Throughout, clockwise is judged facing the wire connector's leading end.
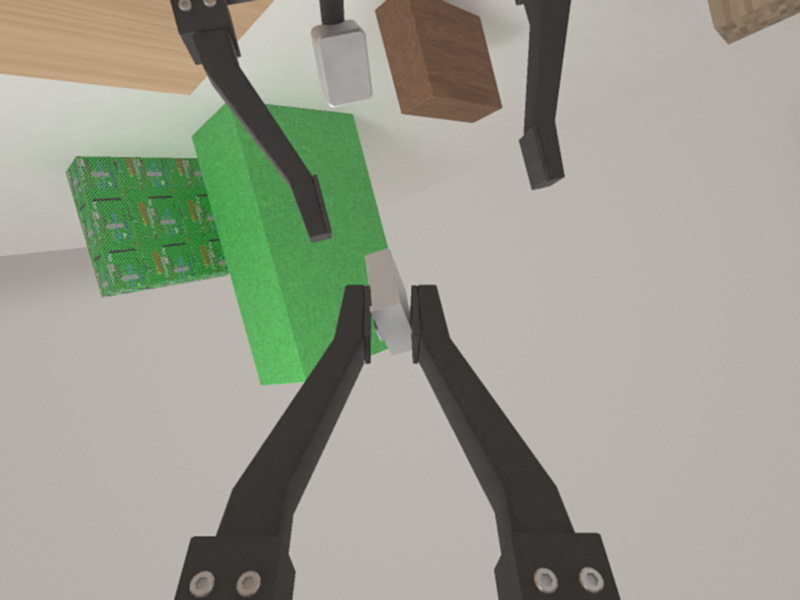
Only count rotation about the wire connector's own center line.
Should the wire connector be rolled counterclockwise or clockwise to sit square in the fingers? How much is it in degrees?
16.6° counterclockwise
